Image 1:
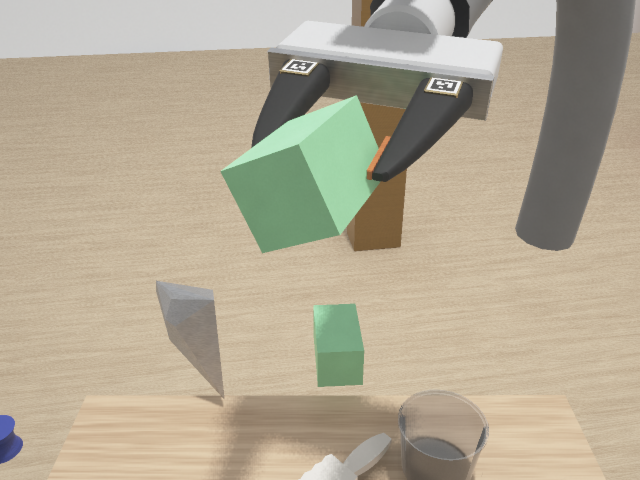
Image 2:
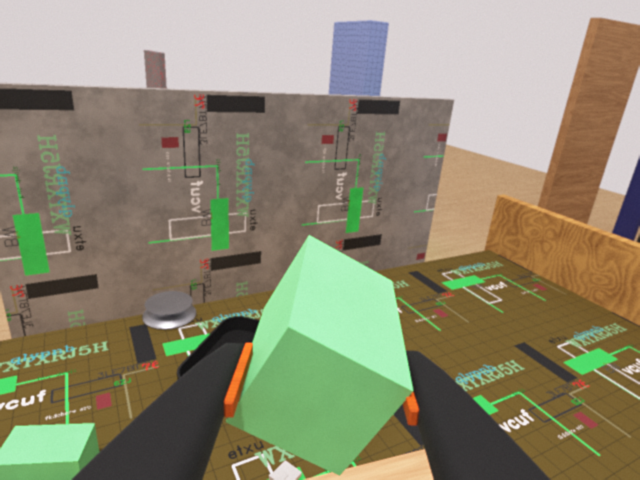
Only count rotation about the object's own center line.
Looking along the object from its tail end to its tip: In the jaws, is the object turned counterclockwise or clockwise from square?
clockwise
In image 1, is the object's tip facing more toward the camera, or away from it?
toward
